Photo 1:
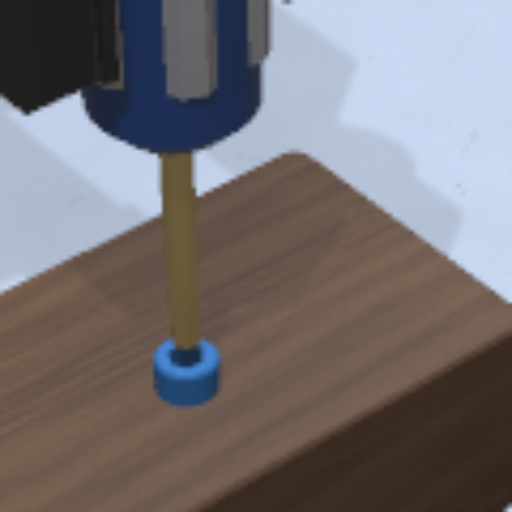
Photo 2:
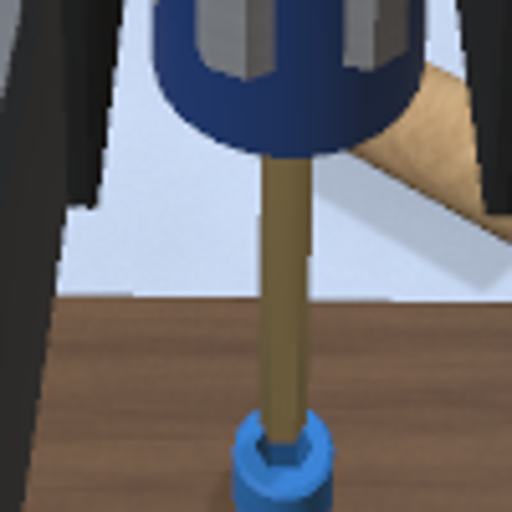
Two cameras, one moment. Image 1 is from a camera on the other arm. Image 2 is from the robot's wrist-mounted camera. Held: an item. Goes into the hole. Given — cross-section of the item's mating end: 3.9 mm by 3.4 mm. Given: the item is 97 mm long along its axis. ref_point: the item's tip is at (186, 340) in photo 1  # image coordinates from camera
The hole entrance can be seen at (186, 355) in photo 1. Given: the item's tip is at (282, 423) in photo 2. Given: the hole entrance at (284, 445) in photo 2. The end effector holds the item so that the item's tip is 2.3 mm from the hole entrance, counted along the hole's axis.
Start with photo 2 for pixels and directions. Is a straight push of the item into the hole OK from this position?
Yes. It's lined up and straight, so slide it straight in.
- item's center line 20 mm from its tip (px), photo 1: (178, 206)
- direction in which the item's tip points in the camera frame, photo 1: [-0.01, 0.71, 0.70]
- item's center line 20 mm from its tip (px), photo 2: (285, 218)
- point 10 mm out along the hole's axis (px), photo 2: (285, 346)
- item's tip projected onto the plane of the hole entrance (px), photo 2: (282, 445)
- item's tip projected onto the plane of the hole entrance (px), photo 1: (186, 355)
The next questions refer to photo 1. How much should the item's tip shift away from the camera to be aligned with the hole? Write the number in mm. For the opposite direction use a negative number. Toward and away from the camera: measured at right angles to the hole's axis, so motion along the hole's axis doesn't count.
0
